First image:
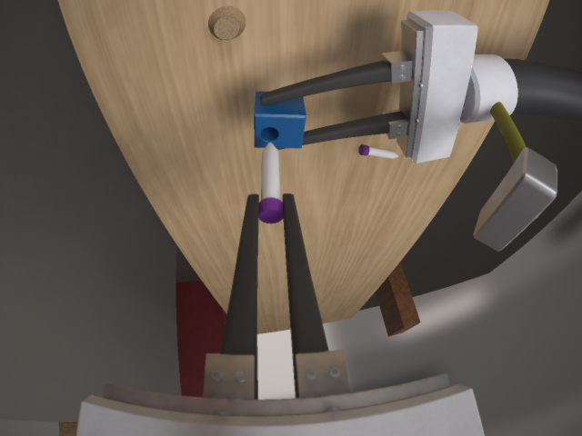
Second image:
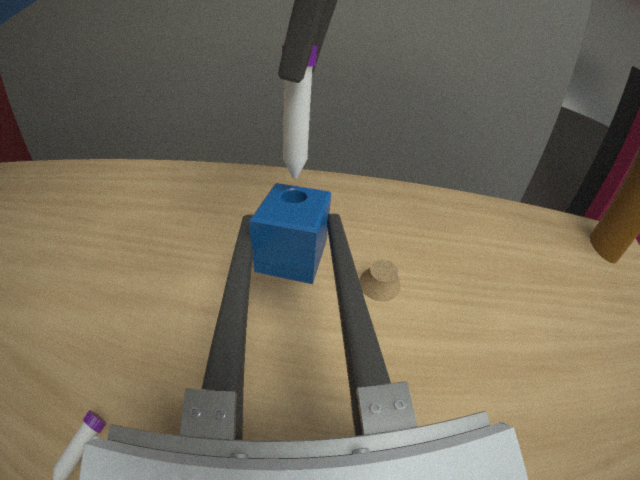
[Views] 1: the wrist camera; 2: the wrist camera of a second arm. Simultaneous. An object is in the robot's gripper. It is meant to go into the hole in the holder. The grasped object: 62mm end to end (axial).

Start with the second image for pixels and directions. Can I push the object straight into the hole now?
Yes. It's lined up and straight, so push it straight in.
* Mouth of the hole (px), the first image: (269, 134)
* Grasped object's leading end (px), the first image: (270, 143)
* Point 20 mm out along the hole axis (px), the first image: (269, 153)
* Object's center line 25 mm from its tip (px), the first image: (270, 169)
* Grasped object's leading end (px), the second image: (294, 177)
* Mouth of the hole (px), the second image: (293, 195)
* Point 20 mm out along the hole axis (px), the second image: (294, 159)
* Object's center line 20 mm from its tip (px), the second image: (295, 138)
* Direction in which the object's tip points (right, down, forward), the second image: [-0.06, 0.78, 0.63]
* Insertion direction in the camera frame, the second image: [-0.07, 0.78, 0.63]
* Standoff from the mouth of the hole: 10.7 mm
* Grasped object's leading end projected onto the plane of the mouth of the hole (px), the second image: (294, 196)
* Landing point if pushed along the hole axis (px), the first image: (270, 134)
